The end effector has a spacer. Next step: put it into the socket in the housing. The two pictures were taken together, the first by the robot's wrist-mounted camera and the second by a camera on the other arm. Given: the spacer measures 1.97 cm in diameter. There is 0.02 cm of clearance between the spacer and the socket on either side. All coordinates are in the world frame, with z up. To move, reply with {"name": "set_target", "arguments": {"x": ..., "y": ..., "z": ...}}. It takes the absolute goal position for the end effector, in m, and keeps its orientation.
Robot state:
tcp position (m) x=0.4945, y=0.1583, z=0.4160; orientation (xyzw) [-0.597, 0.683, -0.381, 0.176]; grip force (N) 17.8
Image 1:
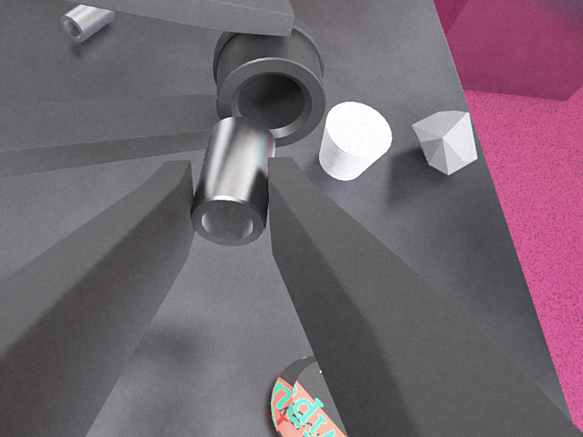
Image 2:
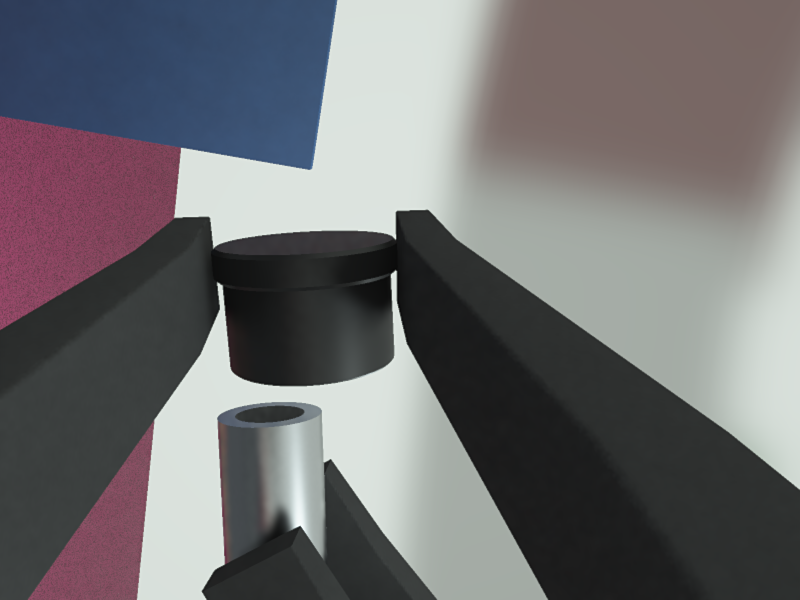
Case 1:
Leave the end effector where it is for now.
{"name": "set_target", "arguments": {"x": 0.4945, "y": 0.1583, "z": 0.4160}}
